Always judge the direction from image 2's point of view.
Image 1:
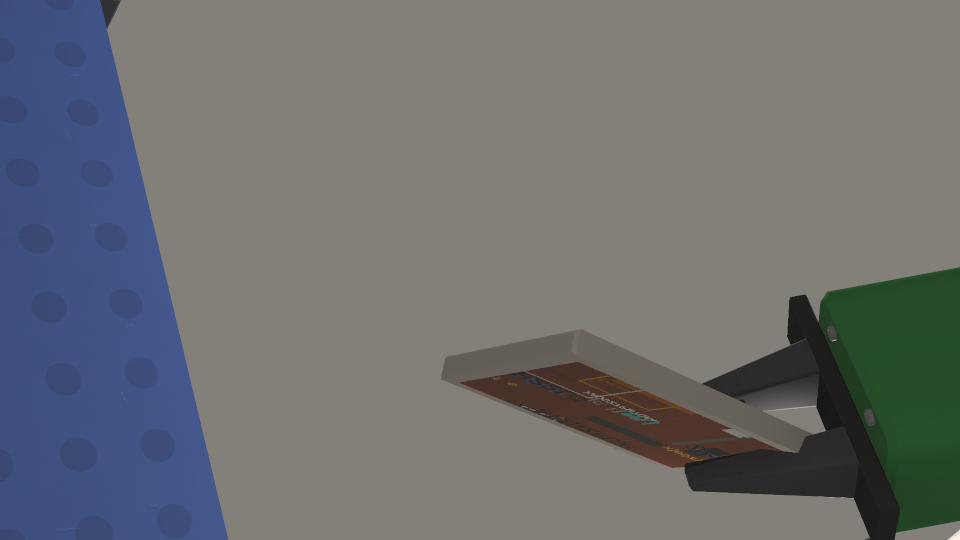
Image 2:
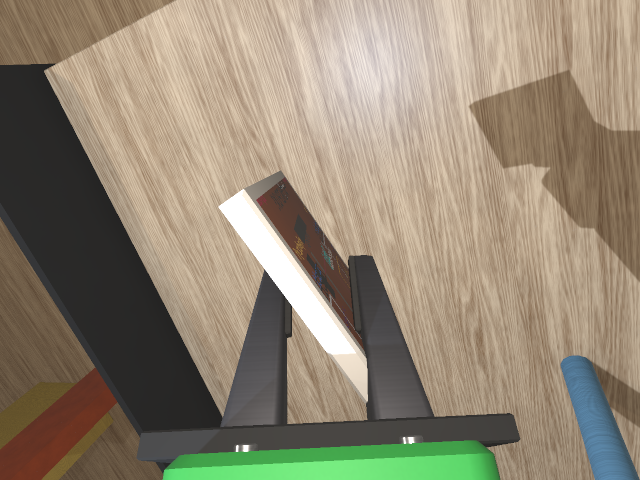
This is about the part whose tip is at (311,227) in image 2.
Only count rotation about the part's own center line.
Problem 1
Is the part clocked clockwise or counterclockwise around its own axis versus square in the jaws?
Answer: counterclockwise
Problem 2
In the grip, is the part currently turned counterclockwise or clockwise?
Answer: counterclockwise
